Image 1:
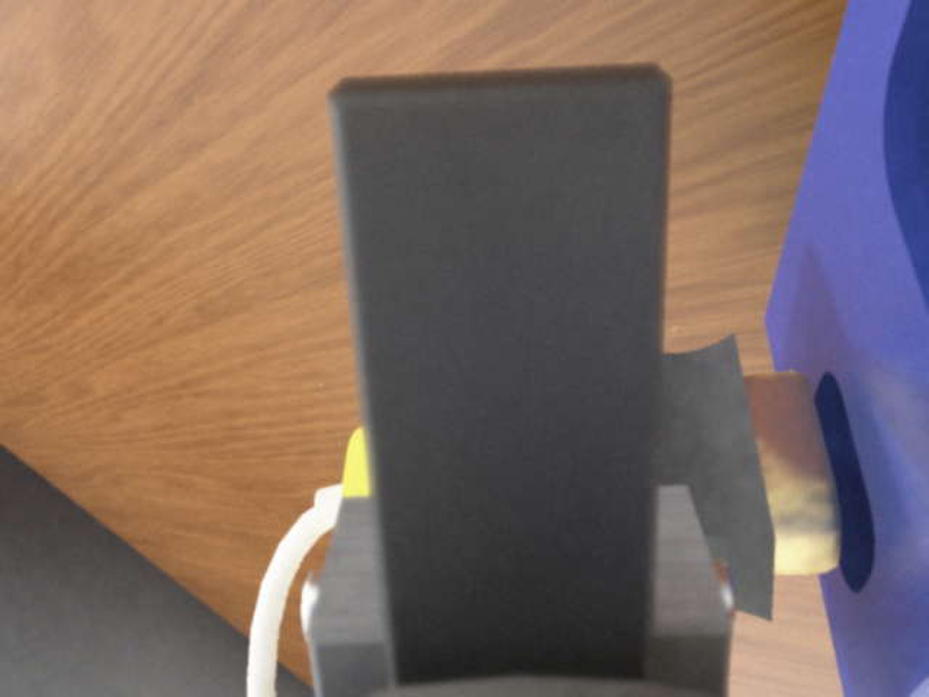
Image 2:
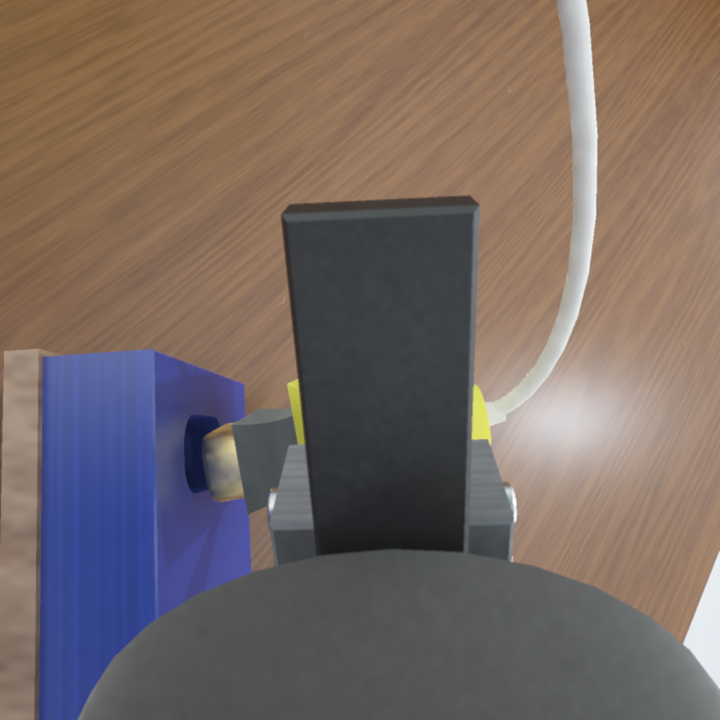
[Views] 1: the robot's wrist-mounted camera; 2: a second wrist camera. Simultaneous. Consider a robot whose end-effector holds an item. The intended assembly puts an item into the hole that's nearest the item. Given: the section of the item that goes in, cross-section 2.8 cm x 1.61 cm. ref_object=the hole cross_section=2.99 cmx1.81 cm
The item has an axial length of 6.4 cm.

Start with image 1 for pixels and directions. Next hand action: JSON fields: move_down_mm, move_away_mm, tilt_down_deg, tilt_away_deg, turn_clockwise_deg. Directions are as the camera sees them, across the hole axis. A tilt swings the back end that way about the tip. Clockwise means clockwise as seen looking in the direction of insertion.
{"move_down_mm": 1.7, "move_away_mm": 1.7, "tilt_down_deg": -2, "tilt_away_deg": -6, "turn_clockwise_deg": 9}
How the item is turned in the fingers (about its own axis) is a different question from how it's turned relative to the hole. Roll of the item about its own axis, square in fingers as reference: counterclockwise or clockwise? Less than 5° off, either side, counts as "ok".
Clockwise
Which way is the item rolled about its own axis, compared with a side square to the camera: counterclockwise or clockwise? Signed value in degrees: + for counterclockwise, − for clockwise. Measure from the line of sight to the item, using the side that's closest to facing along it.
36
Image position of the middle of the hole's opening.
(840, 479)
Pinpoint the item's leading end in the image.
(818, 467)
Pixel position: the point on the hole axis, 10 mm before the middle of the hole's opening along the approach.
(765, 482)
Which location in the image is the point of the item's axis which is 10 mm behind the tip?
(742, 473)
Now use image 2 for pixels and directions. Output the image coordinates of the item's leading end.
(219, 461)
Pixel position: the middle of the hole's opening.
(205, 452)
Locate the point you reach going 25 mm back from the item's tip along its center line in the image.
(320, 443)
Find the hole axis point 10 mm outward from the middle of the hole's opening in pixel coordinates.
(246, 449)
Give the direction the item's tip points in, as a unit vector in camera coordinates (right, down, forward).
[-0.98, 0.17, 0.01]
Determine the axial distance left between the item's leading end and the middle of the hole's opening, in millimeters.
3.2
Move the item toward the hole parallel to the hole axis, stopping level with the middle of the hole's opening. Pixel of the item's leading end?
(206, 462)
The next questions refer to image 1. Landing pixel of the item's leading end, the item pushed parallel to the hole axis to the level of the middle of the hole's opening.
(842, 466)
